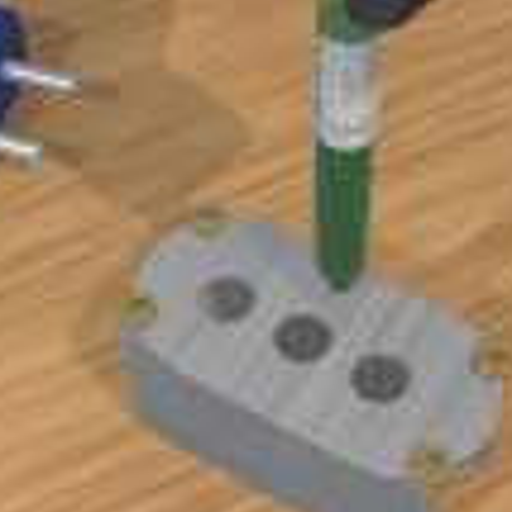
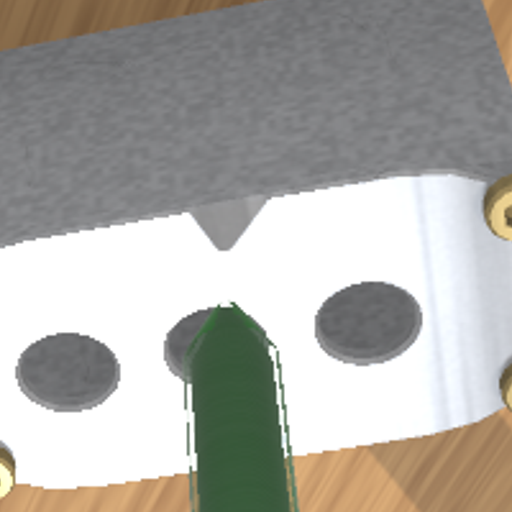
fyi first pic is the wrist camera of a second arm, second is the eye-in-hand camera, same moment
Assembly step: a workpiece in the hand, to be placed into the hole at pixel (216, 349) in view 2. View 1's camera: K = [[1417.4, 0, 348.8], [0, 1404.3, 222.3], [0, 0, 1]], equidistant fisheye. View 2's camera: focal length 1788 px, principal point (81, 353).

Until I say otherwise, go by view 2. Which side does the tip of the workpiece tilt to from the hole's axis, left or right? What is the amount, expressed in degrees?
0°

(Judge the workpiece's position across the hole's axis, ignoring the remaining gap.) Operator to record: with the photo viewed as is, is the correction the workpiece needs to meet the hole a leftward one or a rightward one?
Leftward

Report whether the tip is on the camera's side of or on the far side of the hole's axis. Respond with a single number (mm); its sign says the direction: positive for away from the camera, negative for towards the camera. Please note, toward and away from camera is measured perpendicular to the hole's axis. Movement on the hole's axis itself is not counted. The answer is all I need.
-8.7

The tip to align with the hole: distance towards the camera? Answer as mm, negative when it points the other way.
-8.7
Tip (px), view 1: (340, 289)
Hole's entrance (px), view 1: (302, 335)
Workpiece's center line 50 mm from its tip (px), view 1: (346, 96)
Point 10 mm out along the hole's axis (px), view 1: (302, 304)
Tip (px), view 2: (226, 309)
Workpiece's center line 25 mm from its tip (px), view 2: (243, 498)
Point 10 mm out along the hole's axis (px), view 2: (221, 417)
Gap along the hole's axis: 4.8 mm
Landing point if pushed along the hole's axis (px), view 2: (223, 277)
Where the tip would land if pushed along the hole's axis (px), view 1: (340, 304)
